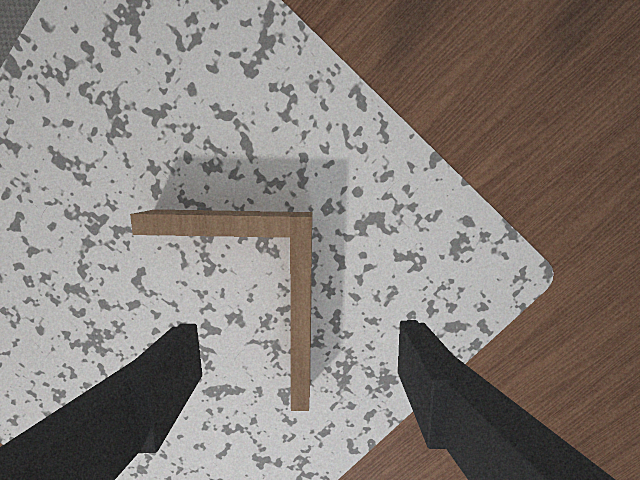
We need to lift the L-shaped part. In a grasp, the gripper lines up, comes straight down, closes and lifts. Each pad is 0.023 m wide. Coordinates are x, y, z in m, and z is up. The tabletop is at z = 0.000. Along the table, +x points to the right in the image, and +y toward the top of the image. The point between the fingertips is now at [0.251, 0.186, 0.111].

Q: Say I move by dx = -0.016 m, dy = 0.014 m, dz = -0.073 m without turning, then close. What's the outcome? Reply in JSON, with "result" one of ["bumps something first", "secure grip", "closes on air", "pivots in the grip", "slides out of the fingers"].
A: {"result": "closes on air"}

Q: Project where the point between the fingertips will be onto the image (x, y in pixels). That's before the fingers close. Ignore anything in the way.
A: [282, 268]

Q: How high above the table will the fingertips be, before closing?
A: 0.038 m

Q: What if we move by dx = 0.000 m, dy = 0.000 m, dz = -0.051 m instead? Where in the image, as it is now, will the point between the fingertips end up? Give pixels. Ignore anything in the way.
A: [304, 300]
